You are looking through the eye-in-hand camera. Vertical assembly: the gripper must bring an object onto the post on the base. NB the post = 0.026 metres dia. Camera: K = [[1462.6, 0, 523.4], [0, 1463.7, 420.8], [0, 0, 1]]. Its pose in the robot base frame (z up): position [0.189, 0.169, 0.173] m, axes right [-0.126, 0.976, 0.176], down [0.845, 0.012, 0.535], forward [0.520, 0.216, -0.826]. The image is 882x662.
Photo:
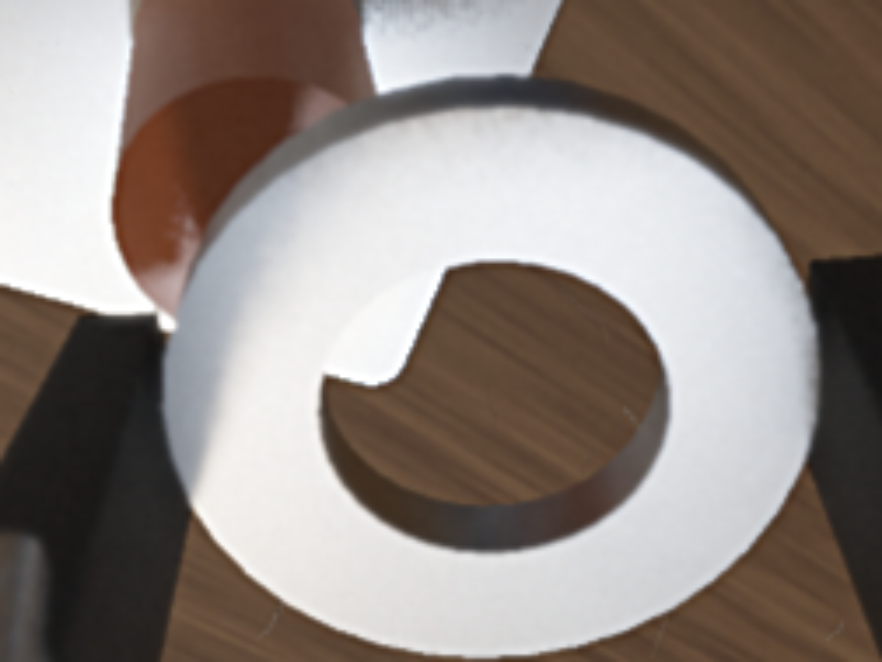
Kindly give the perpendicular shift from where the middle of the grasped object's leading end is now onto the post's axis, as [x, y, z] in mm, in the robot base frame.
[-2.2, -17.4, 0.0]
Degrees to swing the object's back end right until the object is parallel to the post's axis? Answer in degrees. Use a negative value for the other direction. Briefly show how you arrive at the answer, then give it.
Leading end at [491, 370]
10 mm back along its center line: [497, 443]
If it were straight, that would be at [513, 439]
The difference has a component of 16.2 px left
At about 13.57 px/mm, that's 16.2 / 13.57 = 1.2 mm
Its back end leans asin(1.2 / 10) = 7° that way, so its leading end points right
So: 7
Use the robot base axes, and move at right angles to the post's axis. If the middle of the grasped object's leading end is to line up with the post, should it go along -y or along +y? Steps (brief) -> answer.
Move right ≈ -16.4 mm, along [-0.24, 0.97, 0.00]
Move to the far side ≈ -6.3 mm, along [0.97, 0.24, 0.00]
y: -16.4 × 0.97 + -6.3 × 0.24 = -17.4 mm
So: -y
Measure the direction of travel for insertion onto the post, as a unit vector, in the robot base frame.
[0.00, 0.00, -1.00]
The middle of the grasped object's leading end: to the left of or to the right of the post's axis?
right
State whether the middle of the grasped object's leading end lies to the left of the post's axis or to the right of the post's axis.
right
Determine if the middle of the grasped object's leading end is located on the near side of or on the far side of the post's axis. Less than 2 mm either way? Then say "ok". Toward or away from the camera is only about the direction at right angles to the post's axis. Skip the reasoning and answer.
far side
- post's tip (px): [261, 218]
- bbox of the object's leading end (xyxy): [177, 72, 797, 604]
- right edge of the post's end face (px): [405, 193]
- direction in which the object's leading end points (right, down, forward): [-0.06, -0.56, 0.82]
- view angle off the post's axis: 25°
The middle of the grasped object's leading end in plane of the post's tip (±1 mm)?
no
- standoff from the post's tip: 22.0 mm
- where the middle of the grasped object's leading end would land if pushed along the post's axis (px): [453, 248]
